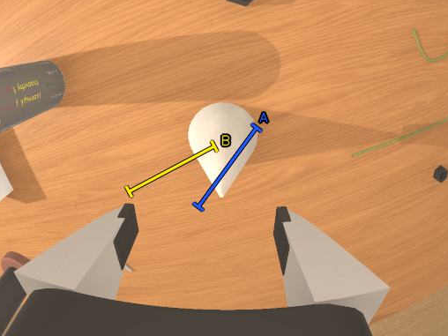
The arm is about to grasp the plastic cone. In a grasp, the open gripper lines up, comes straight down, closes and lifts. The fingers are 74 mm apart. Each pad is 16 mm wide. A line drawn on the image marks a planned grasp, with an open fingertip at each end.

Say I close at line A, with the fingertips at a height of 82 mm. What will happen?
It's held firmly, and lifts cleanly.
